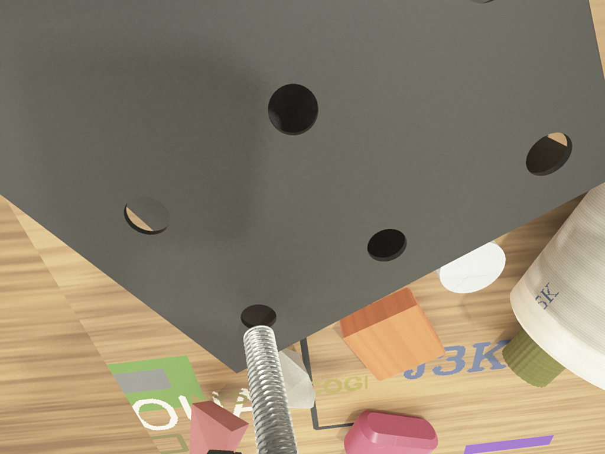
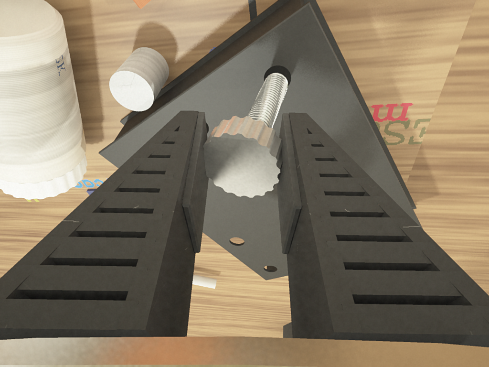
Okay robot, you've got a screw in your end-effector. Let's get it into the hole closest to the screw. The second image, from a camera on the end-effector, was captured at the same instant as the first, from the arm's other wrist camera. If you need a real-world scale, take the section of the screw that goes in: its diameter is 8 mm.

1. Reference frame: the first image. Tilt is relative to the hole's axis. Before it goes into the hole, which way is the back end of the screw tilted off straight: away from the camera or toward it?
The back end is tilted 1.6° away from the camera.
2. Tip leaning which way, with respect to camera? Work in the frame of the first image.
Toward the camera.
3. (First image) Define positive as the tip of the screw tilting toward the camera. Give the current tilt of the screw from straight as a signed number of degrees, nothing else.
1.6
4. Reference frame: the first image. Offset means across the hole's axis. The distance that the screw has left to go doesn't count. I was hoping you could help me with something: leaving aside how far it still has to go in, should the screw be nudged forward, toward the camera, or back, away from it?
forward
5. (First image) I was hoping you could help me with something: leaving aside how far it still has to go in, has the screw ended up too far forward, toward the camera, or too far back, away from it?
back
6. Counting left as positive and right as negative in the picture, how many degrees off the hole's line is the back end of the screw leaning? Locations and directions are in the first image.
-9.8°
